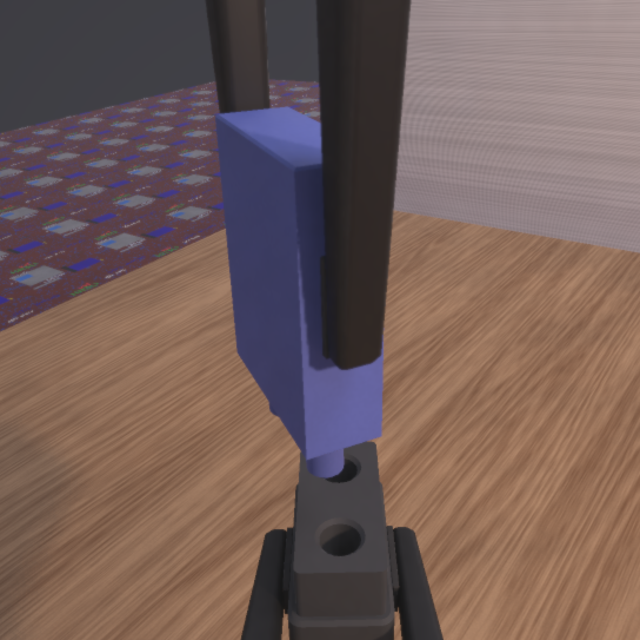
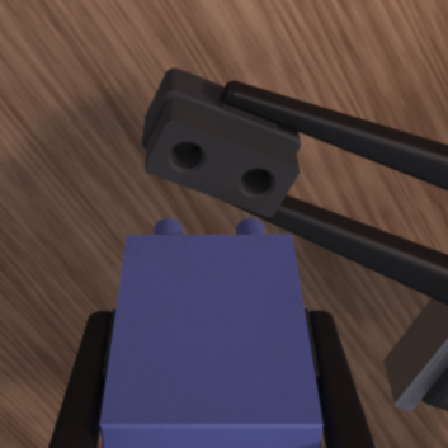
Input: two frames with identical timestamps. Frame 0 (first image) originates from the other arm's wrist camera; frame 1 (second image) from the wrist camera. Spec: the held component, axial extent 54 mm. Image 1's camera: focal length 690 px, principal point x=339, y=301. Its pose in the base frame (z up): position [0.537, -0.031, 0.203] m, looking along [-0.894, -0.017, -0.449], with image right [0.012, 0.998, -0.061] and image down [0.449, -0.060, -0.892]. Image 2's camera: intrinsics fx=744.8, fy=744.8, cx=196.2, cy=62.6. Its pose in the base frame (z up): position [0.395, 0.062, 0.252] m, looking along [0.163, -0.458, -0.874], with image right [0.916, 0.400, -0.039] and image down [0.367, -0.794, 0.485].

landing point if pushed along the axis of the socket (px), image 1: x=307, y=497
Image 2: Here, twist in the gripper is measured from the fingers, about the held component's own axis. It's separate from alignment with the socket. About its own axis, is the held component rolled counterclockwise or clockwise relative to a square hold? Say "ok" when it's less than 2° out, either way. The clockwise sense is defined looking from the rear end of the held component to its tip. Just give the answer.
ok
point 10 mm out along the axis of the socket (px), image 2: x=223, y=196
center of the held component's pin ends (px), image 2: x=209, y=227
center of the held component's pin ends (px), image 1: x=304, y=437
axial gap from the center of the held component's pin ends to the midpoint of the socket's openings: 14.3 mm
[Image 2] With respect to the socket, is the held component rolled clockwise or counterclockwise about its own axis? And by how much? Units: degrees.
counterclockwise, 24°
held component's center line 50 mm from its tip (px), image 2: x=211, y=429
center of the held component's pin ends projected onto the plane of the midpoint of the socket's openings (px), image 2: x=209, y=188
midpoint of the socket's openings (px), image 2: x=222, y=170
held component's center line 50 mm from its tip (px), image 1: x=292, y=161
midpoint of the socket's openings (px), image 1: x=339, y=499
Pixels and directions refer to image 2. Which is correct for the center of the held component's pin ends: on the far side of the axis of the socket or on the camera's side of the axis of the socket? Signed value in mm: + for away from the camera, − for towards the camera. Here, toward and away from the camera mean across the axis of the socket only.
5.2
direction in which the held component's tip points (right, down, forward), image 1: [0.01, 0.89, 0.46]
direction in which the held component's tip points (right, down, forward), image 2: [0.01, -0.45, 0.89]
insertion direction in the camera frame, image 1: [0.01, 0.89, 0.46]
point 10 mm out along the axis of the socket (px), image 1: x=338, y=457
